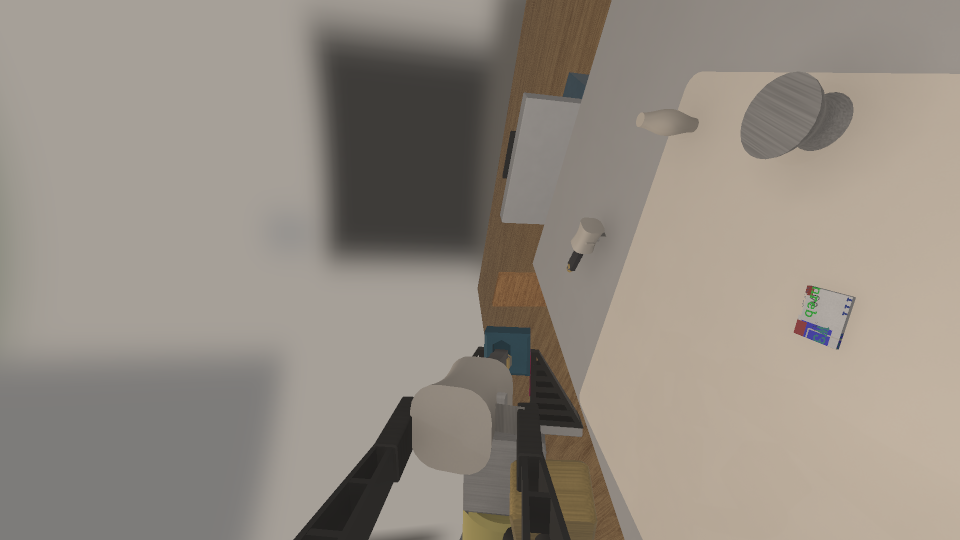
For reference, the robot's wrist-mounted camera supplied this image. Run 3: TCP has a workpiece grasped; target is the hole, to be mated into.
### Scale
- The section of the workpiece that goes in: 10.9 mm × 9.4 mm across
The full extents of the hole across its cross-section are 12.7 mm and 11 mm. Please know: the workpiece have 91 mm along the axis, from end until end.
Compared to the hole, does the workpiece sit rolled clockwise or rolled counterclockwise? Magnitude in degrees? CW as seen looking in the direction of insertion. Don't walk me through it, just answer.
0°

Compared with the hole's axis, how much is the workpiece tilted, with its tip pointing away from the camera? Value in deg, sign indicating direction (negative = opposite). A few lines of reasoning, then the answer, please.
Tip at (504, 358)
50 mm back along its center line: (481, 388)
If it were straight, that would be at (497, 399)
The difference has a component of 6.6 px closer to the camera
At about 2.07 px/mm, that's 6.6 / 2.07 = 3.2 mm
Its back end leans asin(3.2 / 50) = 4° that way, so its tip points farther from the camera
Final answer: +4

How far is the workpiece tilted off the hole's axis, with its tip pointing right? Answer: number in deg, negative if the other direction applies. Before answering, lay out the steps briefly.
Tip at (504, 358)
50 mm back along its center line: (481, 388)
If it were straight, that would be at (497, 399)
The difference has a component of 17.4 px left
At about 2.21 px/mm, that's 17.4 / 2.21 = 7.9 mm
Its back end leans asin(7.9 / 50) = 9° that way, so its tip points right
Final answer: +9

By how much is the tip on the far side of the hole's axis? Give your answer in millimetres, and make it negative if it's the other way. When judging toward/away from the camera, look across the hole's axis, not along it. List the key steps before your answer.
Tip at (504, 358), hole at (501, 349)
Gap along the axis ≈ 5.4 mm
Pushed straight in, it lands at (505, 355)
Its miss has a component of 4.6 px farther from the camera
Scale that way ≈ 1.57 px/mm
Offset = 4.6 / 1.57 = 2.9 mm
Final answer: +2.9
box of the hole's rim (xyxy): [492, 340, 510, 359]
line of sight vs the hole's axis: 20°
